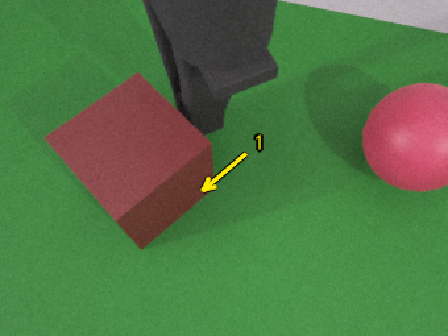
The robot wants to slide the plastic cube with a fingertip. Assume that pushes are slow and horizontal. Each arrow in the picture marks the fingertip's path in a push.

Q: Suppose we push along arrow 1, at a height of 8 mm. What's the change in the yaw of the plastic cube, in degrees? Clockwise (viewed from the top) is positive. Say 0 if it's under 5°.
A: 19
